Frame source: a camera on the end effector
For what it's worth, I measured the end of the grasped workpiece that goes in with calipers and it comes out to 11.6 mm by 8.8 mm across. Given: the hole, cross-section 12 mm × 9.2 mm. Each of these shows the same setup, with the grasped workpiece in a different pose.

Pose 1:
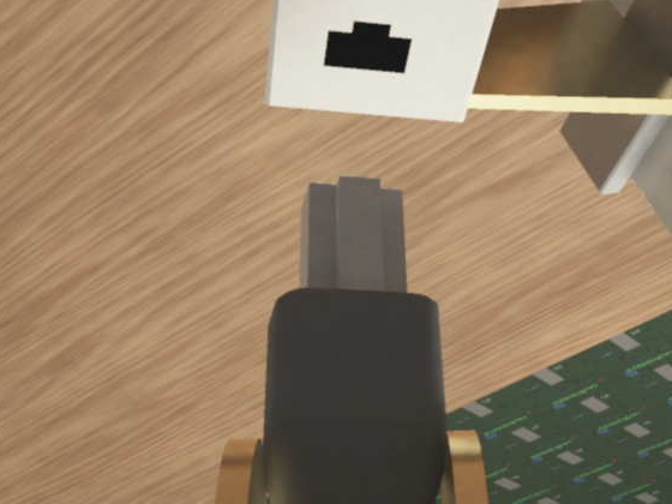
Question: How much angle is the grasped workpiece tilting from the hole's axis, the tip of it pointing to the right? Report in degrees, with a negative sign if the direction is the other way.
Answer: -1

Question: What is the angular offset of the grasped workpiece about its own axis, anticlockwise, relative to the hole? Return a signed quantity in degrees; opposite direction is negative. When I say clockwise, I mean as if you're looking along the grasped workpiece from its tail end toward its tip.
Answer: -4

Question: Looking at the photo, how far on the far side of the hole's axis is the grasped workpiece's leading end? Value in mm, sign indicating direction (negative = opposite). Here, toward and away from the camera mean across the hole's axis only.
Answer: 1.9
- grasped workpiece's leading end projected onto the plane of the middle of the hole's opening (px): [352, 62]

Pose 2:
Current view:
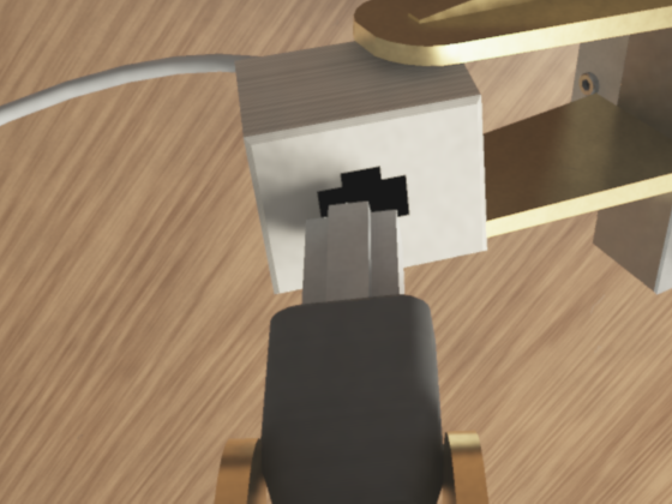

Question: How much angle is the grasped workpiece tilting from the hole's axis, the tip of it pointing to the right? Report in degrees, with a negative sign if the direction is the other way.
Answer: 12

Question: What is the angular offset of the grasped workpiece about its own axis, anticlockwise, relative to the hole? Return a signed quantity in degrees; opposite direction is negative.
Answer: 4

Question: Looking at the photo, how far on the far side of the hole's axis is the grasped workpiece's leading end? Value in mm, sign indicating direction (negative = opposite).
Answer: 0.5
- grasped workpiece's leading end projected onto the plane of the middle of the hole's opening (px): [349, 210]

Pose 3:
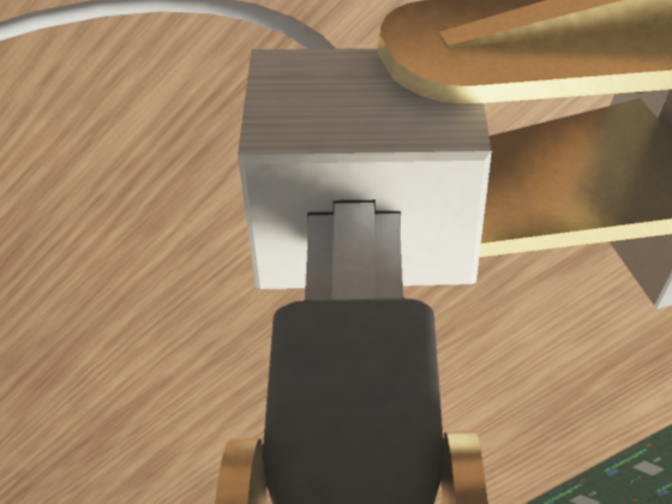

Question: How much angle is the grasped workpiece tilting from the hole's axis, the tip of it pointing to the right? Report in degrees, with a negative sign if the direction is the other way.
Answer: 0

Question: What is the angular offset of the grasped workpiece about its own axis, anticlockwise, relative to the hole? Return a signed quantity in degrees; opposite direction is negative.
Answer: 0

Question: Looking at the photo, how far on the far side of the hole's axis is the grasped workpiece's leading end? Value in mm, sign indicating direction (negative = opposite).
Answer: 0.0
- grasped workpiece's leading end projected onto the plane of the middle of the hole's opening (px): [354, 228]

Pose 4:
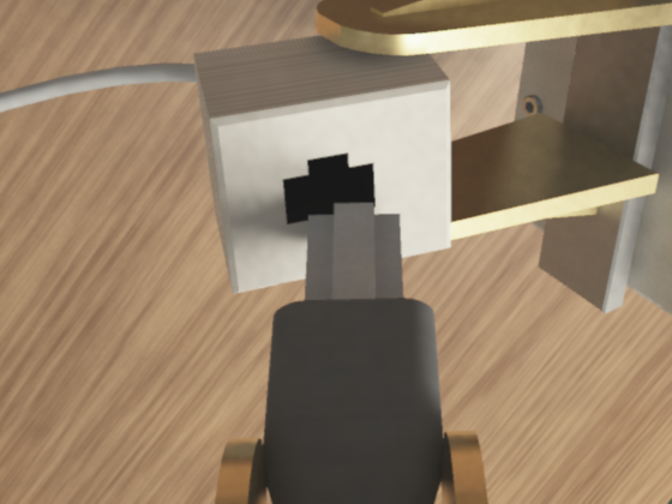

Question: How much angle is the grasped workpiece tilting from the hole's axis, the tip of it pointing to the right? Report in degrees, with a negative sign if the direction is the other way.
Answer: 18

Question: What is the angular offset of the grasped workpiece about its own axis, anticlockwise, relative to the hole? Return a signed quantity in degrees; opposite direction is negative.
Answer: 0

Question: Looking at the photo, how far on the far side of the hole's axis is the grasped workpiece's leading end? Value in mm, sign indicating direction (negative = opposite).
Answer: 4.6
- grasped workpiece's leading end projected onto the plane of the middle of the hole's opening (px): [348, 216]

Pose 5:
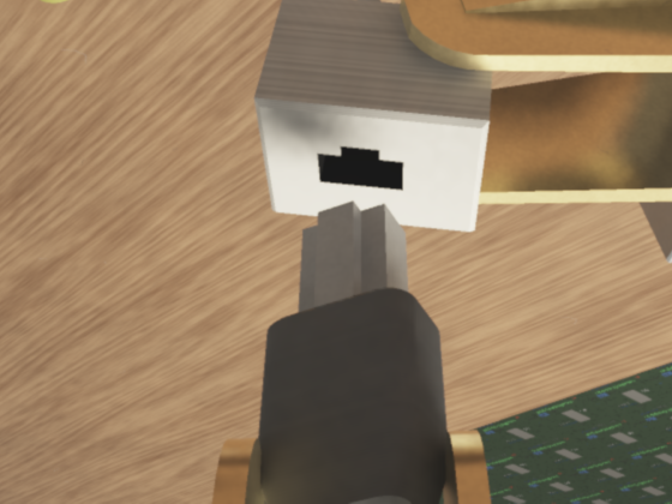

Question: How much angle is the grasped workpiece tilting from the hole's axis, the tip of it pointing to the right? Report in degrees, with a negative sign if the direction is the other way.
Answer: -8

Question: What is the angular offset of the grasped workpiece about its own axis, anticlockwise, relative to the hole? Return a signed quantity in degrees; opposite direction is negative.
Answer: 25

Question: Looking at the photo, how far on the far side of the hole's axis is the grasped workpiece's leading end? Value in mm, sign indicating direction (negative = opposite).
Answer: -2.9
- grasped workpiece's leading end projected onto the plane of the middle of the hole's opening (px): [366, 161]

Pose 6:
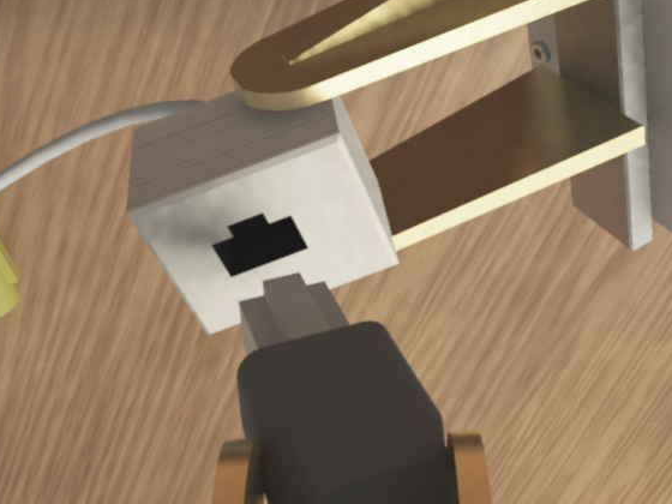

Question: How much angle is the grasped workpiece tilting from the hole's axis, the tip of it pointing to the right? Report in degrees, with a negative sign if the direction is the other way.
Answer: -11

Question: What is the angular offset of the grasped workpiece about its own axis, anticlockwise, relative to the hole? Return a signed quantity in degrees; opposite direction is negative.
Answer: -20

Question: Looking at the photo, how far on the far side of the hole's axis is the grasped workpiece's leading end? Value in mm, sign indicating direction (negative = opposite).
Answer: 1.2
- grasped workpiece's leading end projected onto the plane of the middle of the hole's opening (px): [277, 251]
